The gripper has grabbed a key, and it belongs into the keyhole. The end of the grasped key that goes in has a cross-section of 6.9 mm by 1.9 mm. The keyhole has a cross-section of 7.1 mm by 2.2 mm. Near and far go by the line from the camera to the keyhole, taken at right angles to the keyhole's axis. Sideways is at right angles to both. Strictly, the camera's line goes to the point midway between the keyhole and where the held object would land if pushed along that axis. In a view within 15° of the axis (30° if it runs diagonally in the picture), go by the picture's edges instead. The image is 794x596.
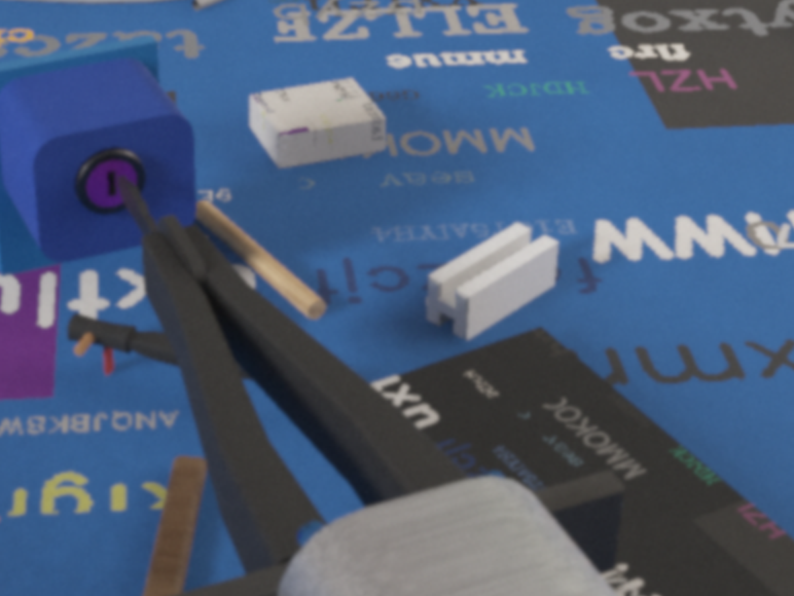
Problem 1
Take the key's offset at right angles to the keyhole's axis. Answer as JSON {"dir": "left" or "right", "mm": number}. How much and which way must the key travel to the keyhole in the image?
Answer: {"dir": "left", "mm": 2.4}
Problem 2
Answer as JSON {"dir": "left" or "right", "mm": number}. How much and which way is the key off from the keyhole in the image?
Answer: {"dir": "right", "mm": 2.4}
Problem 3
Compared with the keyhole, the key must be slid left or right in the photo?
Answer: Left
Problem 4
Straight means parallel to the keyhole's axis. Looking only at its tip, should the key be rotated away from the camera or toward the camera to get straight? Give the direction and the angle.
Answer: Away from the camera, 5°
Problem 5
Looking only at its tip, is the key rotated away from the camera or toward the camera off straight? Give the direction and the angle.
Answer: Toward the camera, 5°
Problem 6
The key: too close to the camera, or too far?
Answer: Too close
